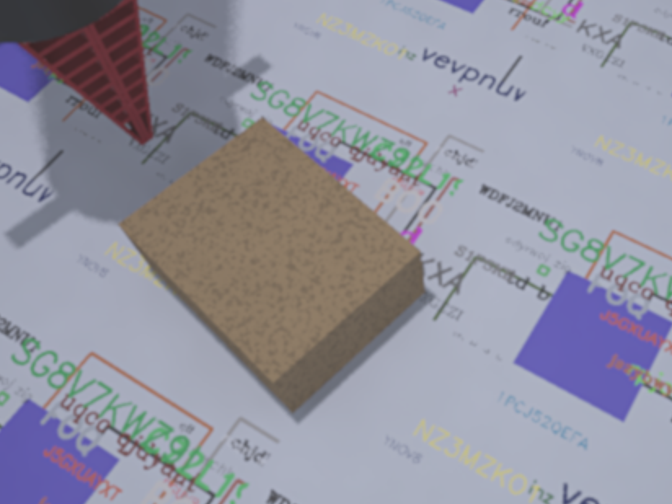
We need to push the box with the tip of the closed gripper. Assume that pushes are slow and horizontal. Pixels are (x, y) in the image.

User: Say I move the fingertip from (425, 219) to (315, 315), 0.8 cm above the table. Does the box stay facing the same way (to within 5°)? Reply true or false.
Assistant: false
